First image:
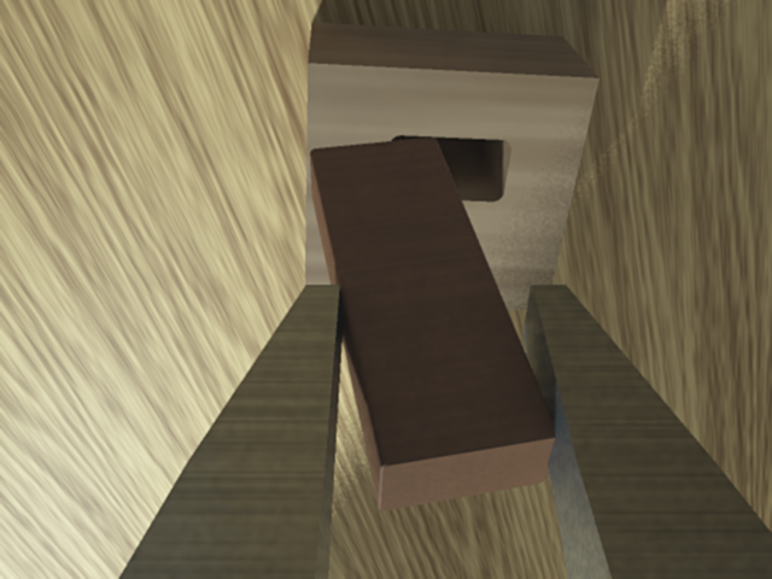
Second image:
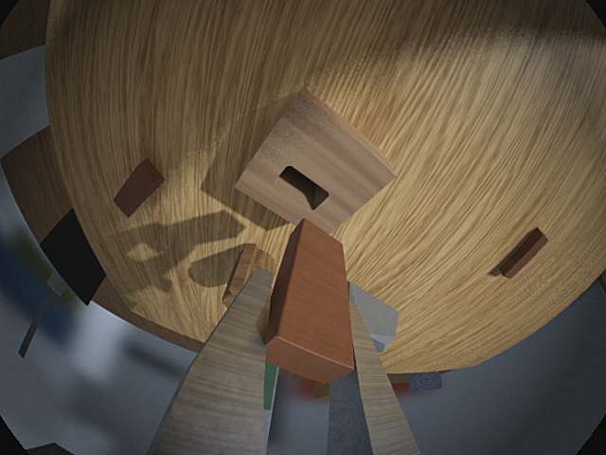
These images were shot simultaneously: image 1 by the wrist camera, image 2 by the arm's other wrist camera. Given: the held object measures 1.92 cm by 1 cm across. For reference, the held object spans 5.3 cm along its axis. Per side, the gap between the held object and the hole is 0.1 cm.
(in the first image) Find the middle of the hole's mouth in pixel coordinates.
(448, 169)
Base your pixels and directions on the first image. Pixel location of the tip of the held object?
(373, 168)
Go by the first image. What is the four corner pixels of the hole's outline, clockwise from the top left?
(390, 134), (513, 140), (502, 202), (385, 197)
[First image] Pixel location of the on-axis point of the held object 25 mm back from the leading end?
(410, 287)
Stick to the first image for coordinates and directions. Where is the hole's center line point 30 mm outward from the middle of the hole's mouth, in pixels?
(474, 261)
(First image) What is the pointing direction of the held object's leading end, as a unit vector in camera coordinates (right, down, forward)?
[-0.20, -0.72, 0.66]
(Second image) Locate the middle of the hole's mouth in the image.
(301, 189)
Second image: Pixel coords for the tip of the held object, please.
(316, 240)
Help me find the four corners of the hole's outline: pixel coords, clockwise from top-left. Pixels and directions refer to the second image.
(288, 163), (330, 194), (312, 211), (271, 184)
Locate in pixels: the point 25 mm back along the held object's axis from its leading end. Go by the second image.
(312, 281)
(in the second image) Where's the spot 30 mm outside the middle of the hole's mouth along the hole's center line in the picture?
(291, 242)
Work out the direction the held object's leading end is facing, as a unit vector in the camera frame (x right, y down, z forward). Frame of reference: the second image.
[0.10, -0.40, 0.91]
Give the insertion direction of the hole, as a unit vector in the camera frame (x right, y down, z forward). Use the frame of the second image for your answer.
[0.10, -0.64, 0.77]
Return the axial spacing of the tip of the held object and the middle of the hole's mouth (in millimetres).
14.7
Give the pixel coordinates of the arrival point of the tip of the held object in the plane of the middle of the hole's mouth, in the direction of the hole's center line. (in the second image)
(318, 216)
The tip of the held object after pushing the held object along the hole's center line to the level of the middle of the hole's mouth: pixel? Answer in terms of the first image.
(369, 131)
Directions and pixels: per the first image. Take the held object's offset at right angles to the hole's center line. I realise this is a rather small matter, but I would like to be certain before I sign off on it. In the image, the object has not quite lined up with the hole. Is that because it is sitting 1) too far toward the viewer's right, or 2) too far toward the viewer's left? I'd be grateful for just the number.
2
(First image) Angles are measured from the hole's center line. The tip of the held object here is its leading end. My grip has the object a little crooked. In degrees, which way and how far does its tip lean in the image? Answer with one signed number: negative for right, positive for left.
6°
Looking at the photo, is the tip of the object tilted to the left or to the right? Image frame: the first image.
To the left.
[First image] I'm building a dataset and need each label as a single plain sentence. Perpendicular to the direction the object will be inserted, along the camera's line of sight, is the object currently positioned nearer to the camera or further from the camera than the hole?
It is positioned nearer to the camera.
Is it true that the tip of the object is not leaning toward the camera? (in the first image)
No
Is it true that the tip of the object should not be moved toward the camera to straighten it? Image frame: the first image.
Yes
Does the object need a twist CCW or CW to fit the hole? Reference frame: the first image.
It needs a 4° twist CW.
